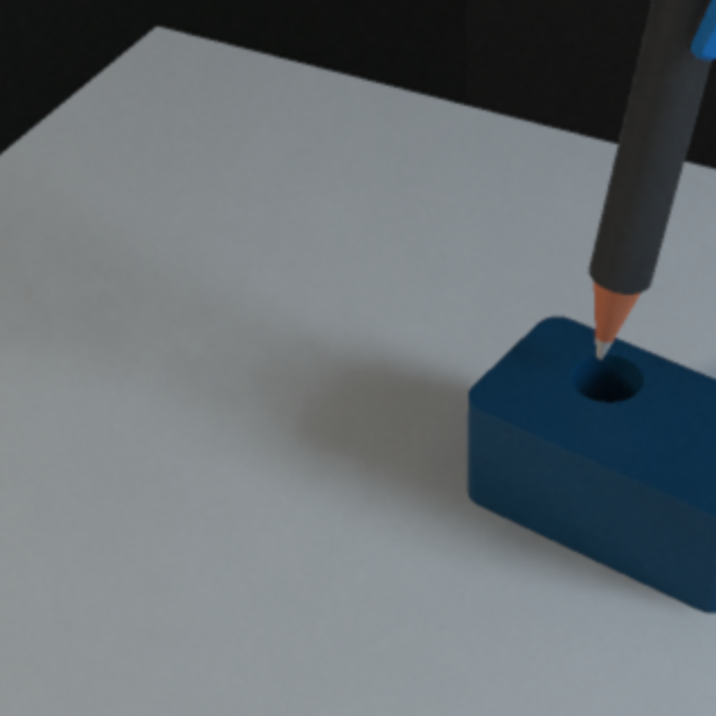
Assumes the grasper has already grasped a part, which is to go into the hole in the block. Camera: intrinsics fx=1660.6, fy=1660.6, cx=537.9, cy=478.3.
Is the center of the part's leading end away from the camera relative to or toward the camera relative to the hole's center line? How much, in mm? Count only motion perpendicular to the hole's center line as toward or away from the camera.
Away, 0.3 mm
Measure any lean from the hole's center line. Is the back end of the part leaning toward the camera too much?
No
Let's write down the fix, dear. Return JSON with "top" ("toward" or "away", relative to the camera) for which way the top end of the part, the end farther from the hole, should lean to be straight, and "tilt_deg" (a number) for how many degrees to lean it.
{"top": "toward", "tilt_deg": 3}
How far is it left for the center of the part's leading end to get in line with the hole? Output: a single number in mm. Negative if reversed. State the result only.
-2.6
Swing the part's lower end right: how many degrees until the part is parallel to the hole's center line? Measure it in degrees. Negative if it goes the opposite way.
+8
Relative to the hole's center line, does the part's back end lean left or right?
Right
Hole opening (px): [607, 378]
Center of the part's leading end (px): [599, 356]
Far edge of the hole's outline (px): [609, 354]
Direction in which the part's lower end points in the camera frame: [-0.17, 0.73, 0.66]
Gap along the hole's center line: 7.6 mm
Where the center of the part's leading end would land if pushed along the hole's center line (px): [598, 376]
